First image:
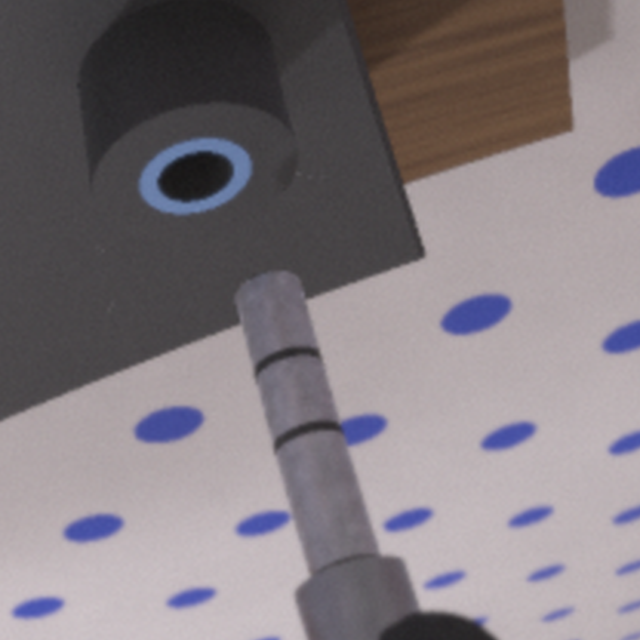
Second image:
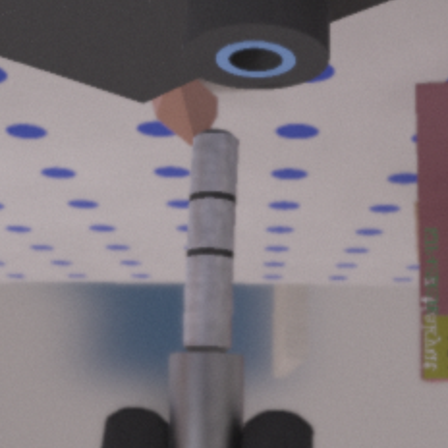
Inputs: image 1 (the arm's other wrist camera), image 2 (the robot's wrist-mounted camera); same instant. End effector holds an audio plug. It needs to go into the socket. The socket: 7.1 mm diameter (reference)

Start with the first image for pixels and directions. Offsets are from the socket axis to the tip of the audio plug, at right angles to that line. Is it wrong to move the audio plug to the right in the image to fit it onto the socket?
Yes
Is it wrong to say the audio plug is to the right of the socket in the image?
No
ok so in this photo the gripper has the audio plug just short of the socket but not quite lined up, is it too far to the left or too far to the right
too far to the right
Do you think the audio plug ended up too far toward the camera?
No
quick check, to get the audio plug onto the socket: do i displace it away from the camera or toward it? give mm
toward the camera, 9.0 mm
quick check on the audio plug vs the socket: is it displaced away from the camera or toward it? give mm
away from the camera, 9.0 mm
